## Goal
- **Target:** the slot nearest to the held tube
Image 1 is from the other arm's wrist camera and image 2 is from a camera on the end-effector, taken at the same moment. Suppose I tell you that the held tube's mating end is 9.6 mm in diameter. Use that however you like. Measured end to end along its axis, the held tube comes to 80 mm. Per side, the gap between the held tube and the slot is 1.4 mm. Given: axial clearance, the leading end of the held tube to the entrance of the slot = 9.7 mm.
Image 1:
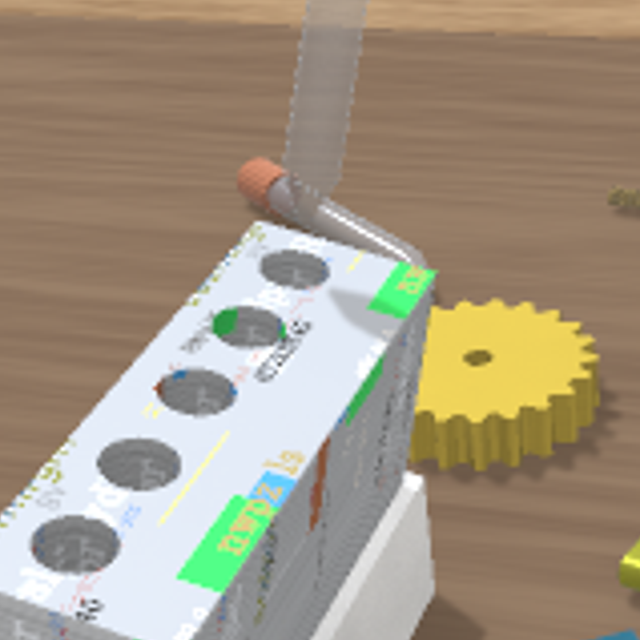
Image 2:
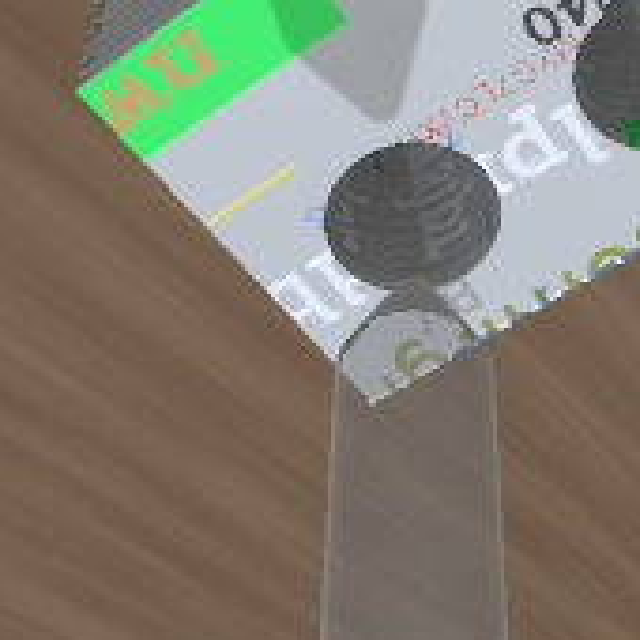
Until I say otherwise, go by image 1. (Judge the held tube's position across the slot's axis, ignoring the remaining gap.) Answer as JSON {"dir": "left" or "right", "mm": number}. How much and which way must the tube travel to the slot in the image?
{"dir": "left", "mm": 0.7}
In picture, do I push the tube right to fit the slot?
No
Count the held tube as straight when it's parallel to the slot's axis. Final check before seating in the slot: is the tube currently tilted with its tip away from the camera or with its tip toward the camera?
It is tilted with its tip 6° toward the camera.
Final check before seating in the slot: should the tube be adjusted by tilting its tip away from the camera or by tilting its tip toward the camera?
It should be adjusted by tilting its tip 6° away from the camera.
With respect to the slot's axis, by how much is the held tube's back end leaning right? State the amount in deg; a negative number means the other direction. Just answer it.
2
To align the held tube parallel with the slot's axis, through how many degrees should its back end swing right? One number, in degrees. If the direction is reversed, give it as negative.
-2
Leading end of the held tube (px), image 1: [304, 220]
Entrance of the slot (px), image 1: [294, 269]
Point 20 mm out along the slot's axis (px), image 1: [305, 168]
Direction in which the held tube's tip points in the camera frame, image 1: [-0.16, 0.89, 0.44]
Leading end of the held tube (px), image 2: [414, 291]
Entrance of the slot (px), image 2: [412, 219]
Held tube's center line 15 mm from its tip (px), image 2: [414, 441]
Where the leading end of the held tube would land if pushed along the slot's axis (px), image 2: [400, 218]
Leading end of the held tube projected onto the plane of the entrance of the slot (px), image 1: [298, 268]
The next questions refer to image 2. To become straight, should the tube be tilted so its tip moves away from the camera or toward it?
It should be tilted so its tip moves away from the camera.
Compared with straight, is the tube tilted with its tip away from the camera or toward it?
It's tilted with its tip toward the camera.
